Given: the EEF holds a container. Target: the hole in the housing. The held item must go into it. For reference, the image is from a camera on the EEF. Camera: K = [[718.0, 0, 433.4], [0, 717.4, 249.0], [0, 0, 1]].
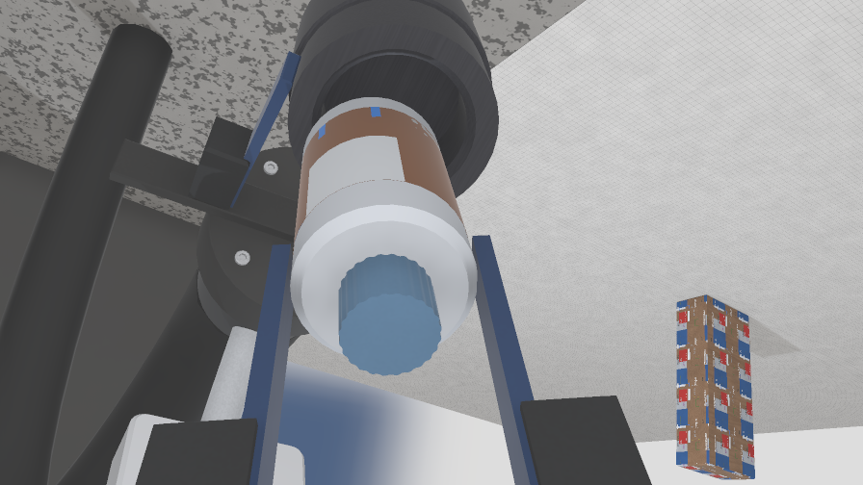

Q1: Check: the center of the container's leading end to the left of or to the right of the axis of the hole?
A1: left

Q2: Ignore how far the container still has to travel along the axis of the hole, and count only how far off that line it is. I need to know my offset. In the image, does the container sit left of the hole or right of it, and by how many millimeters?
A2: Left of it, 6.0 mm

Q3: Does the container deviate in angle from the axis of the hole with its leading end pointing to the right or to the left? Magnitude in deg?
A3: left, 1.9°

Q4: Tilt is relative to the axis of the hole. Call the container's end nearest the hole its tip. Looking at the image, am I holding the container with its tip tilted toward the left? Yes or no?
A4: Yes

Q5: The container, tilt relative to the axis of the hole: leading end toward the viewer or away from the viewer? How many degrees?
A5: away, 4.2°

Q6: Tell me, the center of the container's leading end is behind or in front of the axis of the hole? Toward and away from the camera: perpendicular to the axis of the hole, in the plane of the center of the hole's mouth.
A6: behind

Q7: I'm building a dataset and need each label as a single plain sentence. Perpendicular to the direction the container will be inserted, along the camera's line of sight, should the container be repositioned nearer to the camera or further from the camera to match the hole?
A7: It should be repositioned nearer to the camera.
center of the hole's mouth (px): [394, 129]
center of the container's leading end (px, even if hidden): [371, 160]
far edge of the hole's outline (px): [397, 192]
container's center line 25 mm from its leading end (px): [376, 206]
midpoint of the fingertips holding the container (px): [383, 258]
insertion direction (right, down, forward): [-0.09, -0.57, 0.81]
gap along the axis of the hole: 1.3 mm
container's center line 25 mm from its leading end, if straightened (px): [373, 214]
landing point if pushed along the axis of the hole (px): [371, 157]
